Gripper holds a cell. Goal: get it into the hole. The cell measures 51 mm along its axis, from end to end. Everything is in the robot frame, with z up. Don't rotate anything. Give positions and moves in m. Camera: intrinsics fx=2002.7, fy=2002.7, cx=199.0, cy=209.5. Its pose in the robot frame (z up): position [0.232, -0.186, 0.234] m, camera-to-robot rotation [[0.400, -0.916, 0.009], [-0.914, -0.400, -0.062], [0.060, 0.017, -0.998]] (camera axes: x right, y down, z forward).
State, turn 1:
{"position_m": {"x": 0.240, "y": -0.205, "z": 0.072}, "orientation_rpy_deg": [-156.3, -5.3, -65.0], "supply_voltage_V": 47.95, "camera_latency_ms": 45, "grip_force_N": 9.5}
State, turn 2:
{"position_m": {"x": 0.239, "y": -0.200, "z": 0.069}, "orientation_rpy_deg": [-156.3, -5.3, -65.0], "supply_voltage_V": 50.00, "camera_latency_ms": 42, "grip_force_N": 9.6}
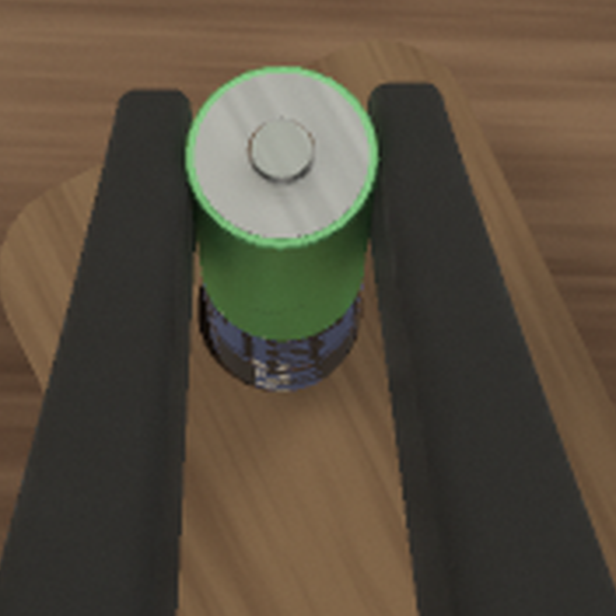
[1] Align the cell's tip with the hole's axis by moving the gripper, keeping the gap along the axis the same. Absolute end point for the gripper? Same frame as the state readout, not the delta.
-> {"x": 0.240, "y": -0.200, "z": 0.069}
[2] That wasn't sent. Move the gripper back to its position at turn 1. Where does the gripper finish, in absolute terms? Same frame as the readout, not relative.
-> {"x": 0.240, "y": -0.205, "z": 0.072}
